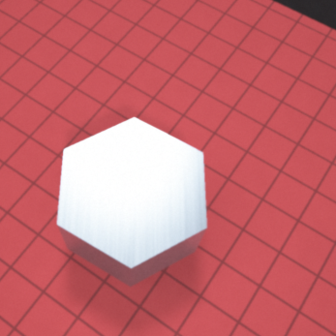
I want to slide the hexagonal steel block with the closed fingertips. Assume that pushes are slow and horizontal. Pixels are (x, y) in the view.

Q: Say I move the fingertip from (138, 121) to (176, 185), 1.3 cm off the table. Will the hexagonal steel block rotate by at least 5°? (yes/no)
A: yes
